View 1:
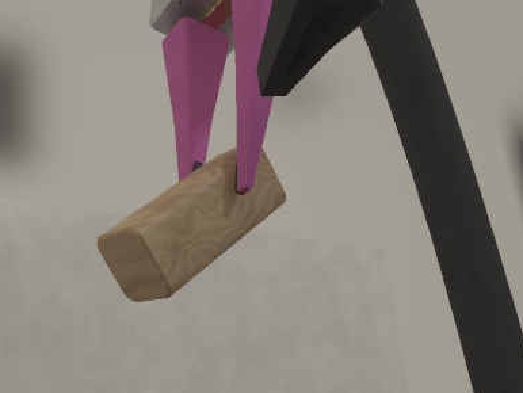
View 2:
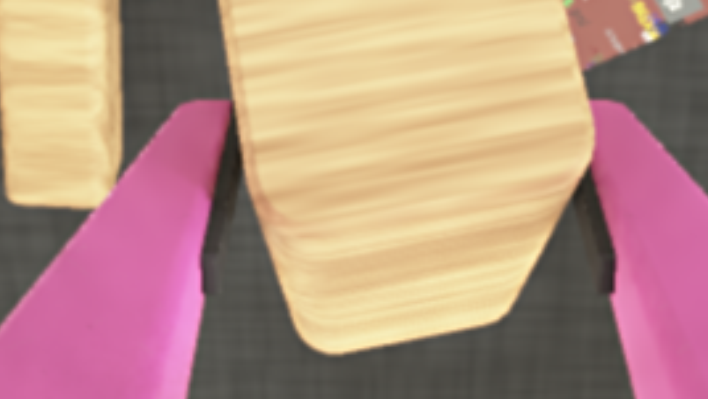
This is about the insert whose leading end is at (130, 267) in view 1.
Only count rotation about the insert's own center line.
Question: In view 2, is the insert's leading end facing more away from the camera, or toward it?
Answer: Away
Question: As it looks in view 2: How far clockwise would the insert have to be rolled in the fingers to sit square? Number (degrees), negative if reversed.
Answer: 11
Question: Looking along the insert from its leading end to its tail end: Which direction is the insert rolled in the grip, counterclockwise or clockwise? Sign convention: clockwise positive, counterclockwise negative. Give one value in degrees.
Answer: 11
